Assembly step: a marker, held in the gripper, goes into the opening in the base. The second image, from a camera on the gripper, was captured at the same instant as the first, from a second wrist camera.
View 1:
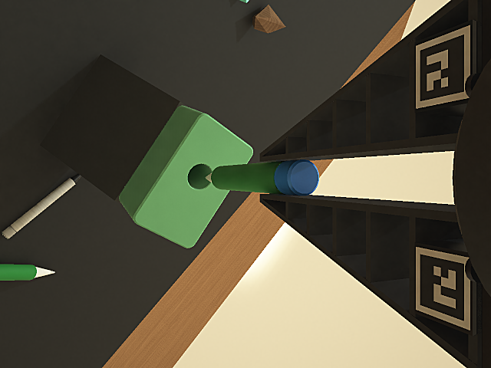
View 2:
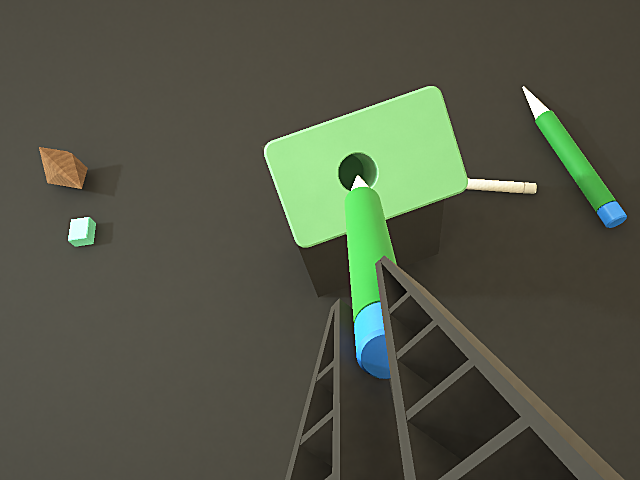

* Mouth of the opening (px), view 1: (200, 176)
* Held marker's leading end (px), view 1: (206, 177)
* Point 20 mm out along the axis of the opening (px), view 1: (211, 184)
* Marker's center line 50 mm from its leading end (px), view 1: (230, 177)
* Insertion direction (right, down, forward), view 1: [-0.48, -0.27, 0.83]
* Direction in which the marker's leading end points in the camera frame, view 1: [-0.39, 0.00, 0.92]
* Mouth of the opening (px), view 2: (358, 172)
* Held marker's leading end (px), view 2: (358, 177)
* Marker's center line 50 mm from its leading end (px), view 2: (364, 217)
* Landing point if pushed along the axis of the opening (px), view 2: (354, 176)
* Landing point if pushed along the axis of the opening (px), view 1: (200, 173)
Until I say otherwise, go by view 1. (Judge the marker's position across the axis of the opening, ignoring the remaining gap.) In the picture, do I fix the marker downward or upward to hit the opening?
Fix it downward in the picture.
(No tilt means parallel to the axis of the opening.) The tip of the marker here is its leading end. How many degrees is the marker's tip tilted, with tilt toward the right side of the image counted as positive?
5°
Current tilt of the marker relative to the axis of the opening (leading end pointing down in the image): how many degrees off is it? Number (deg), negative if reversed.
17
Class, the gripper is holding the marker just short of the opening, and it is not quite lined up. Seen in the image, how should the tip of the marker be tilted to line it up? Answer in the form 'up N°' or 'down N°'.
up 17°
